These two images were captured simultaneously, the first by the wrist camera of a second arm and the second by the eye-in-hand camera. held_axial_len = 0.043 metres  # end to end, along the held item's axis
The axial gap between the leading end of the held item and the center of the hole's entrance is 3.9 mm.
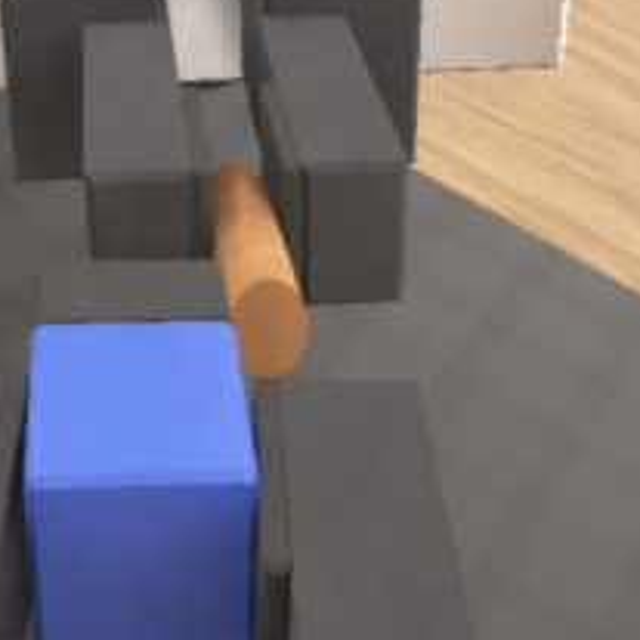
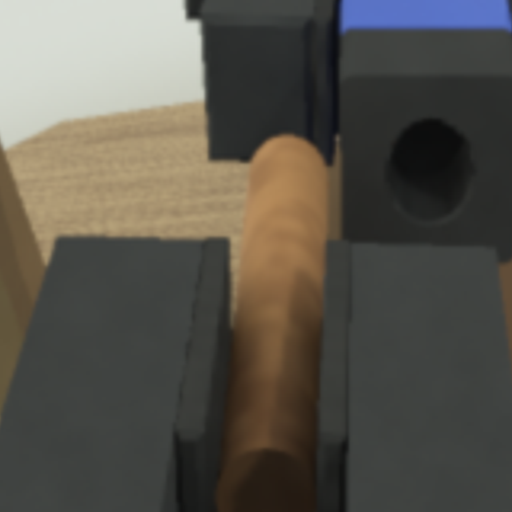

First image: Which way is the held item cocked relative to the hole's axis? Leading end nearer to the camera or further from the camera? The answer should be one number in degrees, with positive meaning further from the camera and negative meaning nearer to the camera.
-7
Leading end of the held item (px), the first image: (269, 329)
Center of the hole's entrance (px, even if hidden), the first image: (131, 358)
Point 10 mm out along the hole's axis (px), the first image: (129, 311)
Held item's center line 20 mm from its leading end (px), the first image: (252, 264)
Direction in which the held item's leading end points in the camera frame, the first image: [0.09, 0.45, -0.89]
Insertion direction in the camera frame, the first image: [0.10, 0.55, -0.83]
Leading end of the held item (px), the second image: (288, 183)
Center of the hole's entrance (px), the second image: (430, 173)
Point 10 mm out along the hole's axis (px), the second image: (433, 221)
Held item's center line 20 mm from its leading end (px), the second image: (279, 312)
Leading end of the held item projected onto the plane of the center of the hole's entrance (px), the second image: (289, 165)
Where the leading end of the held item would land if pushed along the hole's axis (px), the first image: (273, 347)
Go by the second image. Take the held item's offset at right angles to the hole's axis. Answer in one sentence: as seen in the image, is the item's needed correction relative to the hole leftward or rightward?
Its needed correction is rightward.
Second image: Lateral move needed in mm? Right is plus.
14 mm
